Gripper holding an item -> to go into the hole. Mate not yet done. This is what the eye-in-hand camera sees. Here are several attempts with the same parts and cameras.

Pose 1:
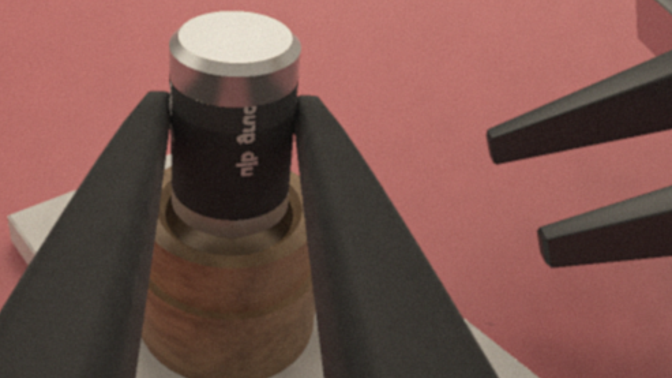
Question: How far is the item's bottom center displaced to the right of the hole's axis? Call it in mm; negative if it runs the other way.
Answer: 0
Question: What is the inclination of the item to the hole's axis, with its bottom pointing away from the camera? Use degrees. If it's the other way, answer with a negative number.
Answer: 0
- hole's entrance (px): [229, 205]
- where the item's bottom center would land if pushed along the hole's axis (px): [229, 205]
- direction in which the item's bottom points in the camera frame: [-0.02, 0.85, 0.53]

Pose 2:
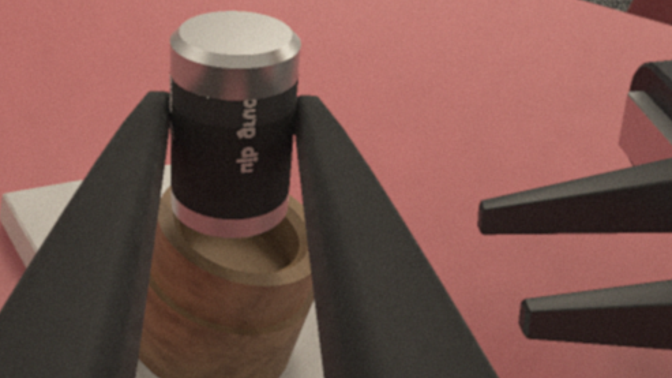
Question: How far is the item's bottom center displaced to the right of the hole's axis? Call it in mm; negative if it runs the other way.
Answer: -4
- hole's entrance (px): [242, 223]
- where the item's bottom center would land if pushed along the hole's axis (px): [221, 232]
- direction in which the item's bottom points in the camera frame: [-0.03, 0.88, 0.48]

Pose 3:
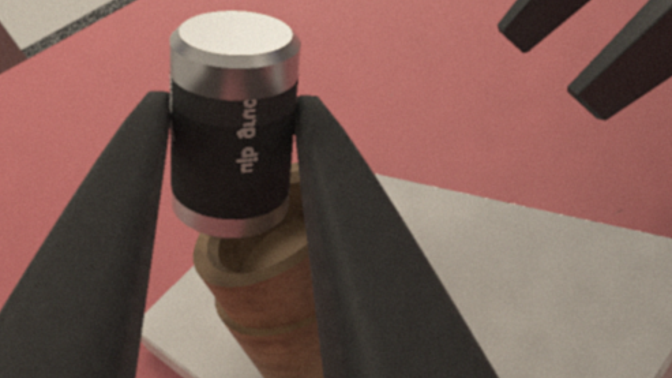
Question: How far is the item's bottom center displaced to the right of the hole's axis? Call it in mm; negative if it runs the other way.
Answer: -7
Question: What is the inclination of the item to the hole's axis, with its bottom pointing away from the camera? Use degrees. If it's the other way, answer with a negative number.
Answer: 12
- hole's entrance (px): [270, 219]
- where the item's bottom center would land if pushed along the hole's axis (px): [243, 229]
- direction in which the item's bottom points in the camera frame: [-0.03, 0.88, 0.48]

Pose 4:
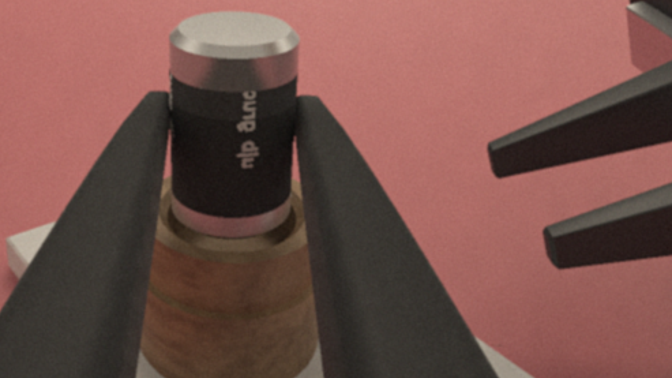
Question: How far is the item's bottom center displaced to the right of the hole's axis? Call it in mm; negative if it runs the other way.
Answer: 0
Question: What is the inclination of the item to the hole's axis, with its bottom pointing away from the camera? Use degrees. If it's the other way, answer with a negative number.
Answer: -2
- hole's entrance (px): [232, 208]
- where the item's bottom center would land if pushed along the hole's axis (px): [230, 213]
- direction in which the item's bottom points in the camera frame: [-0.02, 0.91, 0.40]

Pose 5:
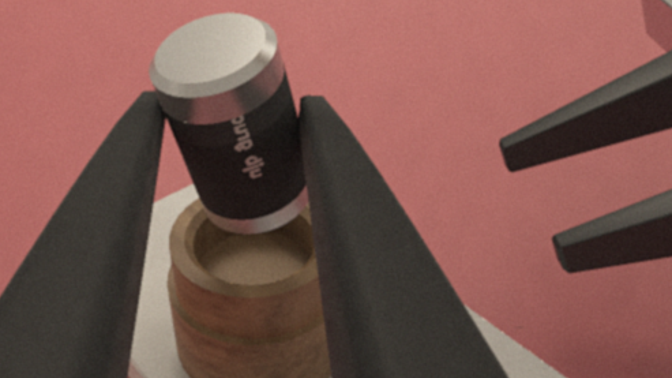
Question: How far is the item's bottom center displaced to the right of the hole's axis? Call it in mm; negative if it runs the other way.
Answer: 2
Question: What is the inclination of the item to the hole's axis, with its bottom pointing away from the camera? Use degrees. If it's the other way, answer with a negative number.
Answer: 7
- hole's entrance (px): [253, 234]
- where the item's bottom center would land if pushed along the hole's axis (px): [262, 233]
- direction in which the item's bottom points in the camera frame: [0.26, 0.75, 0.61]
